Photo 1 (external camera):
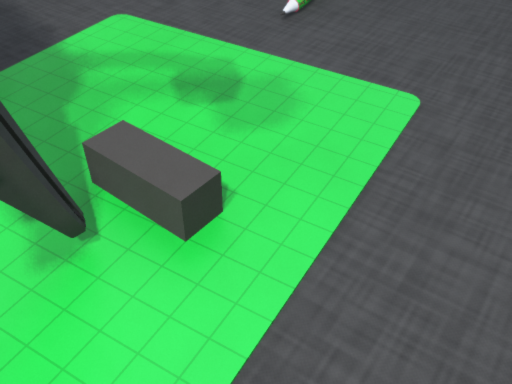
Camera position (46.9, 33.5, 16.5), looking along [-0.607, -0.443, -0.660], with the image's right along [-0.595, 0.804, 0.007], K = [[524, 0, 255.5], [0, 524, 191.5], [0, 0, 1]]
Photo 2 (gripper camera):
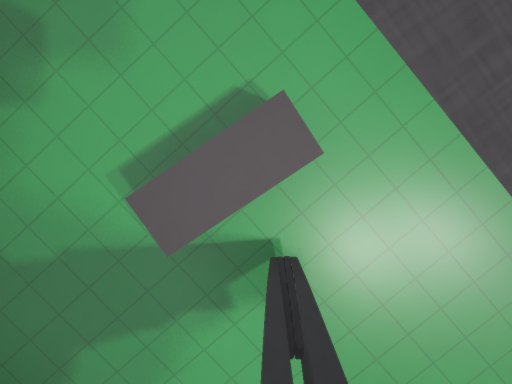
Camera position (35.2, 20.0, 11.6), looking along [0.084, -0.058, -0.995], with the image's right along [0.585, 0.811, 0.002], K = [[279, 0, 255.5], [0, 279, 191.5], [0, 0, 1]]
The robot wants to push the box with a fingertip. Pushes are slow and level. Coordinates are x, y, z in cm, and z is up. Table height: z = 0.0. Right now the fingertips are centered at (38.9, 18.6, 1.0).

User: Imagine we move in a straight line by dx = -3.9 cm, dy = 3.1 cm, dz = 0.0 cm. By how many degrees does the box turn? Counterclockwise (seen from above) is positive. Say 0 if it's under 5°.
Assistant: 23

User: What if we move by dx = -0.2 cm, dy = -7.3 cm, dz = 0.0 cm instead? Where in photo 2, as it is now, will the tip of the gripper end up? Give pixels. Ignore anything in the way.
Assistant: (132, 359)
